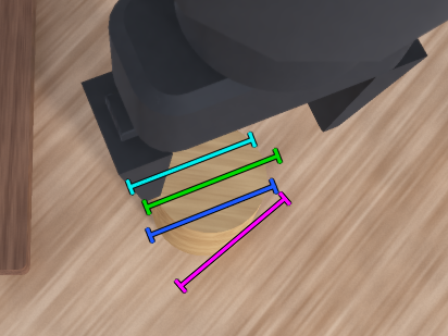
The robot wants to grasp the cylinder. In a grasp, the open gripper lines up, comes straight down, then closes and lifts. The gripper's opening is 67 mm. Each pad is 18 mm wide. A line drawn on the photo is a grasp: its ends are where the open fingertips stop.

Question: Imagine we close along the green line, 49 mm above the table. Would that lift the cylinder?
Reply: Yes
